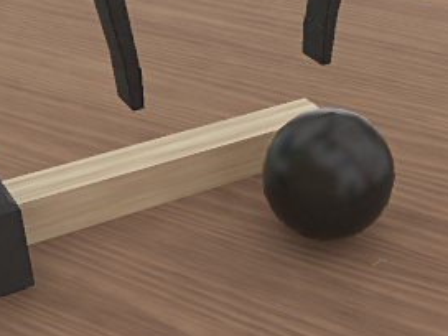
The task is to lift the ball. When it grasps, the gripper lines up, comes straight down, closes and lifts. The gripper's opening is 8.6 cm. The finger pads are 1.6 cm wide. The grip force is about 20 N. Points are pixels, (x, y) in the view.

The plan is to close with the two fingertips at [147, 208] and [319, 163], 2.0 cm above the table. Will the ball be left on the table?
Yes.
